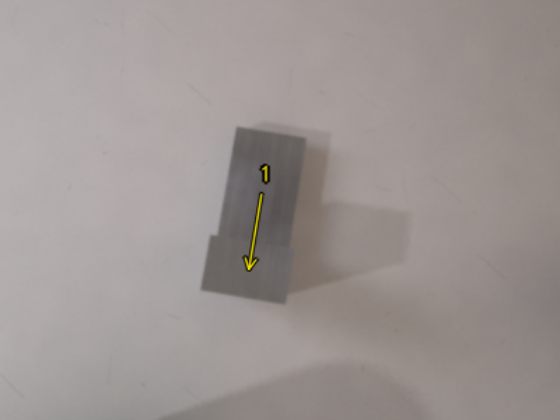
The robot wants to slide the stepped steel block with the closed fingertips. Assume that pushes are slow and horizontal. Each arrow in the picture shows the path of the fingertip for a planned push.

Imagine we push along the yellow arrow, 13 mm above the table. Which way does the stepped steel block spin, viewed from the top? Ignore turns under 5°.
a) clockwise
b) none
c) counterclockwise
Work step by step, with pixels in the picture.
The push goes from (261, 193) to (248, 269).
In the picture, it goes mostly down.
The center of mass is at (253, 237).
The push's line passes through the center of mass.
Pushing down, through the center of mass, slides it with almost no turn.
Answer: b
